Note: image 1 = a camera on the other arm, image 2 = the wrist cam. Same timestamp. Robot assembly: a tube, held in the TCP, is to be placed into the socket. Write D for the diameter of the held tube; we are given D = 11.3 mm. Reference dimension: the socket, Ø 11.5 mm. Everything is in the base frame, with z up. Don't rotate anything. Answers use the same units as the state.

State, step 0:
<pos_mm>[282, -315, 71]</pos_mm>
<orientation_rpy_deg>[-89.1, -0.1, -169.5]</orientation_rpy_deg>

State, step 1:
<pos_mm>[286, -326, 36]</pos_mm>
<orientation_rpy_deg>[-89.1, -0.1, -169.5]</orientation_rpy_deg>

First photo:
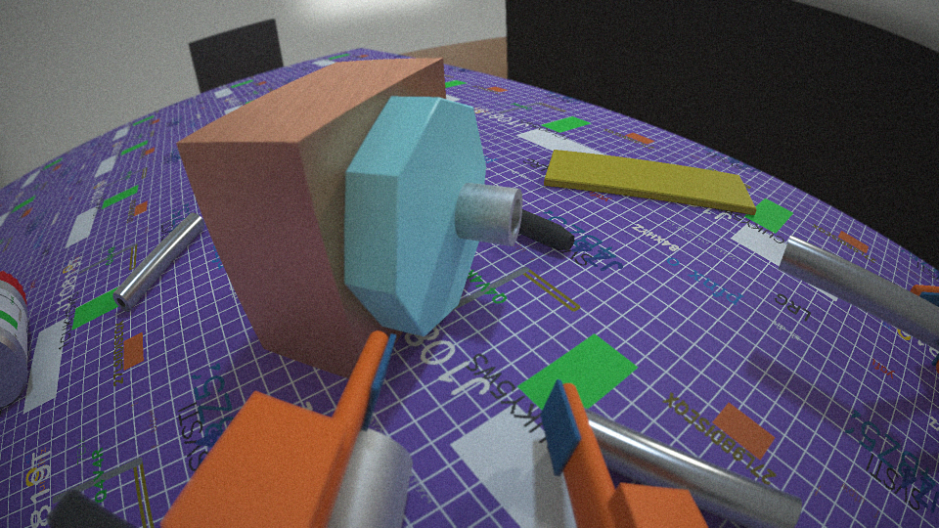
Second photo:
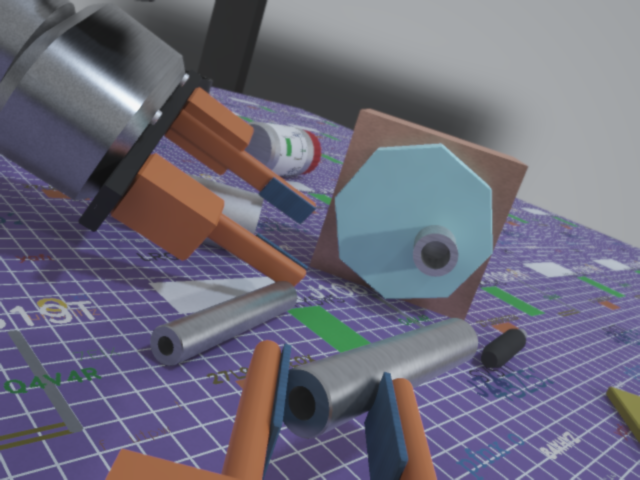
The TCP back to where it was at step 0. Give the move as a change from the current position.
[-4, 11, 35]
